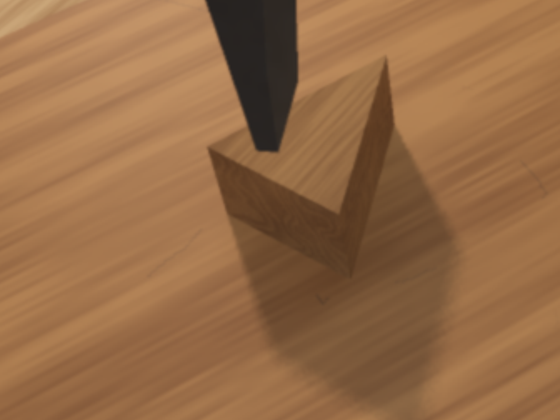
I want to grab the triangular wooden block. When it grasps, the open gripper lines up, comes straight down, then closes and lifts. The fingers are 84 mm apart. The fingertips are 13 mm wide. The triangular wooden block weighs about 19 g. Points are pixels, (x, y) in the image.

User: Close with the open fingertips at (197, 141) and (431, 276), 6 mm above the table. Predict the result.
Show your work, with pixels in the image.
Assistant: Way in: clear.
The fingers overlap it by 23 mm from their tips.
Width at the pads: 41 mm
Once gripped, the pads press on it about 25° from head-on.
Weight: about 19 g
Center of mass: (318, 171), 7 mm horizontally from the middle of where it's gripped
The pads can hold that.
Answer: It's held firmly, and lifts cleanly.
